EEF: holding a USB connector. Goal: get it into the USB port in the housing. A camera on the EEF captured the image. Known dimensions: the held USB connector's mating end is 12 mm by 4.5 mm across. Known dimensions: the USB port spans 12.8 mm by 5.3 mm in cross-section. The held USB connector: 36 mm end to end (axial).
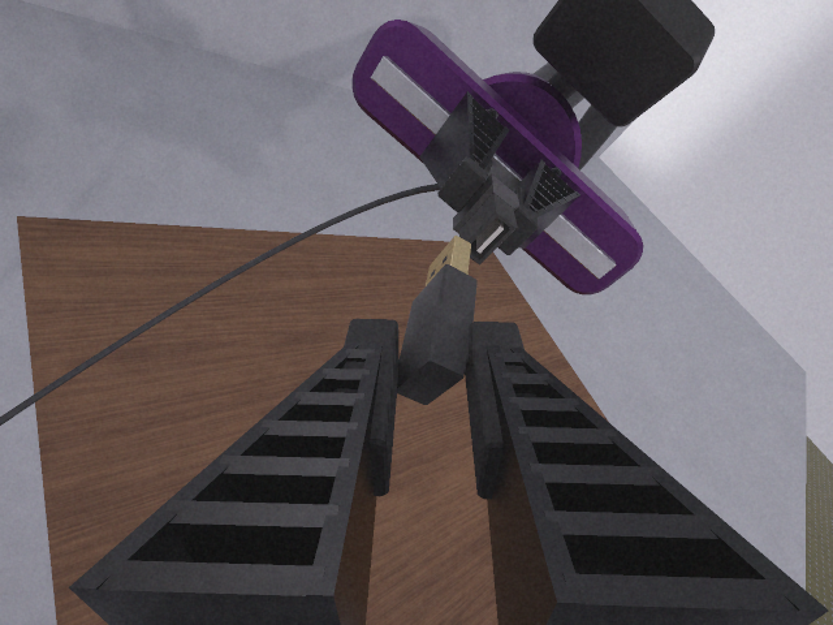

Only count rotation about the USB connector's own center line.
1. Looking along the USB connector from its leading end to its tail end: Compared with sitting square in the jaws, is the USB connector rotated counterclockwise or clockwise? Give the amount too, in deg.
28 degrees counterclockwise
